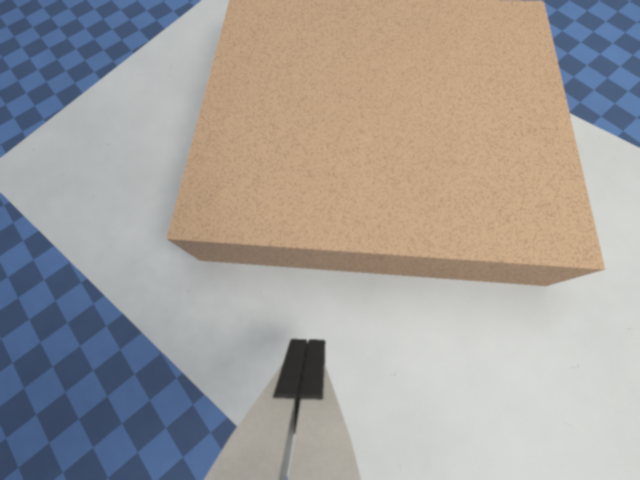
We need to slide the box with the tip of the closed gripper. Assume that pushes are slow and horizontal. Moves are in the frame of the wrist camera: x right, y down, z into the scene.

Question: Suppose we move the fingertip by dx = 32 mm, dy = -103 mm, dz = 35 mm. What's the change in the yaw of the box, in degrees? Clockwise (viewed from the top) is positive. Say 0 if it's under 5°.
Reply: 0

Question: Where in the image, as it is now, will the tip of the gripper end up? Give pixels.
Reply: (367, 149)

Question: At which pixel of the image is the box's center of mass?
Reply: (375, 128)

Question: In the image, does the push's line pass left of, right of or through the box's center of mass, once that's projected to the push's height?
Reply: Through it
